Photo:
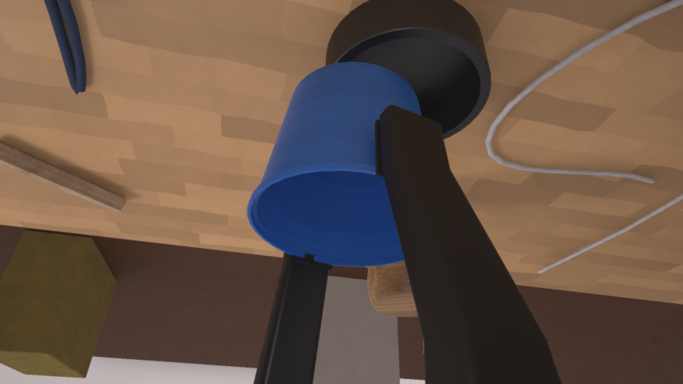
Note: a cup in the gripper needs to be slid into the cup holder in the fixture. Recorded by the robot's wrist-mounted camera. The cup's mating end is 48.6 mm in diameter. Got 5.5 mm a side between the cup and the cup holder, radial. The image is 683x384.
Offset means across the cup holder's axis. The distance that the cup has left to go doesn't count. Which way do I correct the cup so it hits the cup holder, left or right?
right
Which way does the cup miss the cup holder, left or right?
left
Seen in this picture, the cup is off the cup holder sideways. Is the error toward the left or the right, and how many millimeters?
Toward the left, 20 mm
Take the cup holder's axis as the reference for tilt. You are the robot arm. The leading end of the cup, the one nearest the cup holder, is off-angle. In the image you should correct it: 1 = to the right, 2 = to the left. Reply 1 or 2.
2
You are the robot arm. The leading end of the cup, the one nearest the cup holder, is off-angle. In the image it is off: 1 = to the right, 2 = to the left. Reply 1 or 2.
1
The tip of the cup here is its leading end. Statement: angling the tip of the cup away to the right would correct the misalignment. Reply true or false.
false
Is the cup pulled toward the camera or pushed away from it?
pulled
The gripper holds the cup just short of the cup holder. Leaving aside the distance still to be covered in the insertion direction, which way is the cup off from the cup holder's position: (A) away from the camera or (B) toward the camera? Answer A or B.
B
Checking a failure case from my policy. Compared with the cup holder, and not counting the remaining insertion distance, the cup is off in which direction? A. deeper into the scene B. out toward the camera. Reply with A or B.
B
